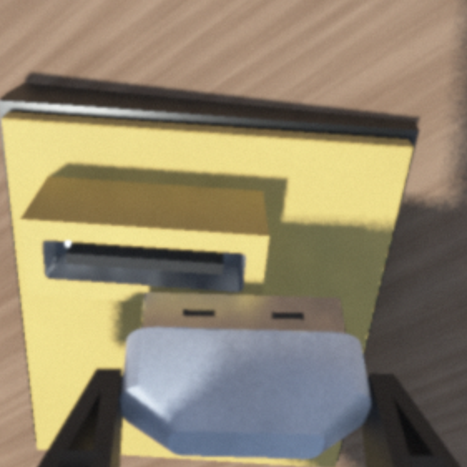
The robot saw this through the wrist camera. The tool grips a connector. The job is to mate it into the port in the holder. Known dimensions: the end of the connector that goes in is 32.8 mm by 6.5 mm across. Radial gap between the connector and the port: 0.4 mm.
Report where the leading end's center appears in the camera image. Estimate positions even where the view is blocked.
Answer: (241, 307)
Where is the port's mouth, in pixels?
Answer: (144, 266)
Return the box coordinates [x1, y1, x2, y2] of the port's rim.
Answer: [41, 239, 247, 292]
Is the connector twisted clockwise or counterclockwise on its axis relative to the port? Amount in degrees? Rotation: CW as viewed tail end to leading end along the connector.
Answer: 1 degree counterclockwise
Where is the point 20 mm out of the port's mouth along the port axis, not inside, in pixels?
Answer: (130, 329)
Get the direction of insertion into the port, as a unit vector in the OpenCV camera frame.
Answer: [0.03, -0.57, 0.82]
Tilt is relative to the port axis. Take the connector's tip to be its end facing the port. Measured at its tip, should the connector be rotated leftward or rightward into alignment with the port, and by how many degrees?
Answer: Rightward, 2°
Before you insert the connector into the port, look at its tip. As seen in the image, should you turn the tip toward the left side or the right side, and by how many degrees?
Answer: The right side, 2 degrees
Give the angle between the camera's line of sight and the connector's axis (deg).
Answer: 48
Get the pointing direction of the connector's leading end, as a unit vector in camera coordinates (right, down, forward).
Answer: [0.01, -0.80, 0.61]
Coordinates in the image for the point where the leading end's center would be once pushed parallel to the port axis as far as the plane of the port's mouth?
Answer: (240, 302)
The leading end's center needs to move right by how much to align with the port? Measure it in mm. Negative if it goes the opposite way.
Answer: -16.7
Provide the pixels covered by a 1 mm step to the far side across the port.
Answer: 5.4
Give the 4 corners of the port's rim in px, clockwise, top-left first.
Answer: (41, 239), (247, 253), (242, 292), (44, 278)
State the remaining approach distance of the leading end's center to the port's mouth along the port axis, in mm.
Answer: 1.5 mm
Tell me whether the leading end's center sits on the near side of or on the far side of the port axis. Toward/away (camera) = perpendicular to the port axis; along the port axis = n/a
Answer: Far side
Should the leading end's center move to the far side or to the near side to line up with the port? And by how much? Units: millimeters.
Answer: 5.4 mm to the near side
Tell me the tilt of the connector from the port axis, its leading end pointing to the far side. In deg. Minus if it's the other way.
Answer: -18
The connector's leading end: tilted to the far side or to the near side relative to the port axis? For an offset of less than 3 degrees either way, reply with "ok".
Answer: Near side
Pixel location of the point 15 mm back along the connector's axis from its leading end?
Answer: (243, 378)
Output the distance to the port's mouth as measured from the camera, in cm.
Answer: 11.1 cm
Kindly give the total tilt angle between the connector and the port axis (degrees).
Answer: 18
